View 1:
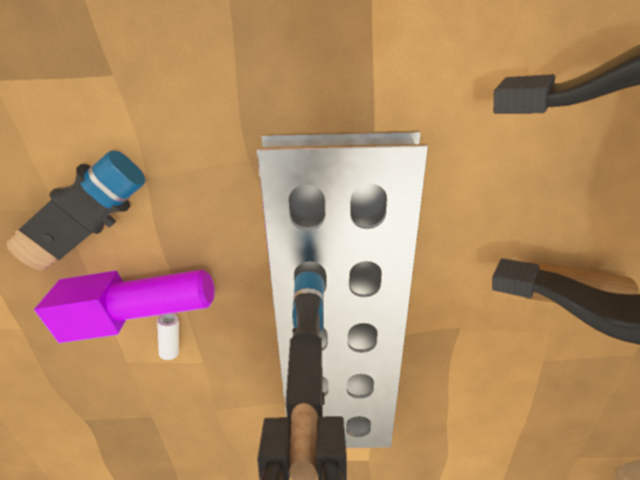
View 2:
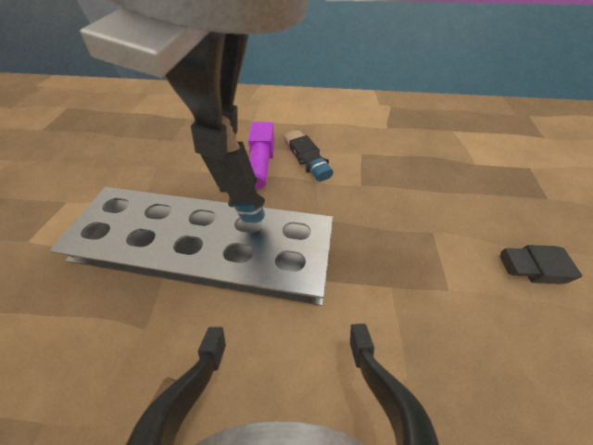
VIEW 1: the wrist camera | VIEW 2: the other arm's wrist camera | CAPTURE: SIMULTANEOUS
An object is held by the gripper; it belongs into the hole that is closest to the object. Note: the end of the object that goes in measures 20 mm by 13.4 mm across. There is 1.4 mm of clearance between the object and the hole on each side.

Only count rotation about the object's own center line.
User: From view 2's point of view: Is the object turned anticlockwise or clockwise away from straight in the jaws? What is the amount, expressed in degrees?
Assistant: 0°

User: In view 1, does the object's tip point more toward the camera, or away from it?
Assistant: away
